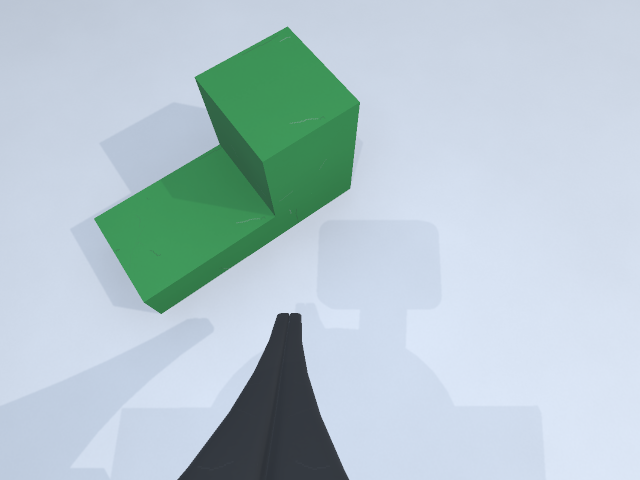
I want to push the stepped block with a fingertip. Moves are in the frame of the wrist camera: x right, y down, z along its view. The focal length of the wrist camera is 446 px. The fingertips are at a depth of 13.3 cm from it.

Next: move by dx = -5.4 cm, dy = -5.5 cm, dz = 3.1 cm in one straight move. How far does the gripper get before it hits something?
All the way

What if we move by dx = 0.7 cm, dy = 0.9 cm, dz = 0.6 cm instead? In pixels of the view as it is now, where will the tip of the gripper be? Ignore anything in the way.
(312, 343)

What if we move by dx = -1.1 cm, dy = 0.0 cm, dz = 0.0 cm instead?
(252, 319)

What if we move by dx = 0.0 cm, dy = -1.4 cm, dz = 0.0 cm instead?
(289, 271)
